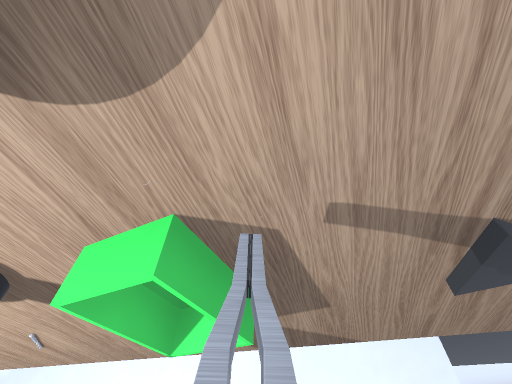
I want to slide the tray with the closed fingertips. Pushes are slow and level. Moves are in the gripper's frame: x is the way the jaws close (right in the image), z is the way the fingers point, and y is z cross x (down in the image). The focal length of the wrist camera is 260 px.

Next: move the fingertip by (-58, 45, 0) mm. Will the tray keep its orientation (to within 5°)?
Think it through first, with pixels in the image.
The push goes from (250, 244) to (156, 283).
In the image, it goes mostly left.
The center of mass is at (173, 290). Projected to the push's height, it's at (168, 310).
The push's line passes above the center of mass.
Pushing left, above the center of mass, turns it counterclockwise.
Answer: No.
